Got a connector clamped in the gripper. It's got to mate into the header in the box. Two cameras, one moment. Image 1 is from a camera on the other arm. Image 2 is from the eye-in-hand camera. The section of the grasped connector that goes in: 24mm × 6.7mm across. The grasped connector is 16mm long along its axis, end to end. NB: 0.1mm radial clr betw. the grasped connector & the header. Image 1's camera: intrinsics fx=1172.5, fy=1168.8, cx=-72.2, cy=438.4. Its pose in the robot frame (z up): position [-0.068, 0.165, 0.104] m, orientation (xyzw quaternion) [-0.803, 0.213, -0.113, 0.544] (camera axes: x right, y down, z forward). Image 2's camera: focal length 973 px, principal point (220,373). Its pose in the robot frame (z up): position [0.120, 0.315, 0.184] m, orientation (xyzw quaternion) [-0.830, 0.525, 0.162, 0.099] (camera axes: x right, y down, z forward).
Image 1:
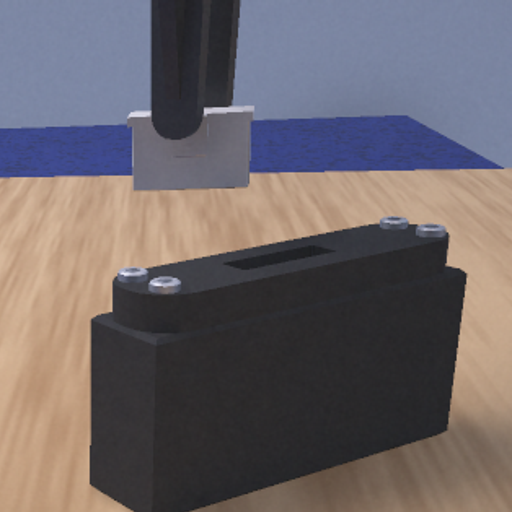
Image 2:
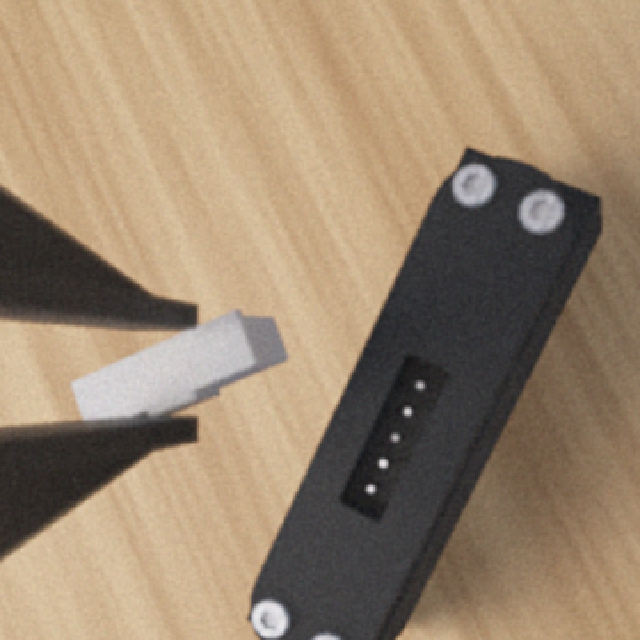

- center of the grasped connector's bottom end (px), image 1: (191,186)
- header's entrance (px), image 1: (279,257)
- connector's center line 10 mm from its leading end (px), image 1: (190,139)
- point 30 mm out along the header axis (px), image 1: (289,102)
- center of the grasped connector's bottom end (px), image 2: (208,368)
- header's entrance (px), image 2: (393,438)
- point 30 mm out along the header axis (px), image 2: (339,456)
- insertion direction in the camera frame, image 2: [0.37, 0.00, 0.93]
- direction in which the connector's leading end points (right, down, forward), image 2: [0.39, -0.05, 0.92]
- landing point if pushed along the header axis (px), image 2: (235,368)
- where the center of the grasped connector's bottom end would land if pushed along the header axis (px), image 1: (189,235)
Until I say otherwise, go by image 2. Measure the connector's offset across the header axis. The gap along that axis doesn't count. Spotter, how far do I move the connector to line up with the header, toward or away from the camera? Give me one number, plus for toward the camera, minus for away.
+22.8 mm
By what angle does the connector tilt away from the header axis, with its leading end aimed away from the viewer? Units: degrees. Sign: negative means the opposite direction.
-1
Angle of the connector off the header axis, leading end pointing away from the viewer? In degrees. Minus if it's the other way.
-1
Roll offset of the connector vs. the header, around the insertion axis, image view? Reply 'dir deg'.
cw 44
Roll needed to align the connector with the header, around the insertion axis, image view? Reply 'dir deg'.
ccw 44
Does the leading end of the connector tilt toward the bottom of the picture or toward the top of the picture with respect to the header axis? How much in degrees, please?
up, 2°
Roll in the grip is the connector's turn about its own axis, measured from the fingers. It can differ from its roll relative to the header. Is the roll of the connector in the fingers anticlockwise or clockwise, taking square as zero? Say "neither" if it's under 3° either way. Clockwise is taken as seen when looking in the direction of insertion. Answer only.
anticlockwise
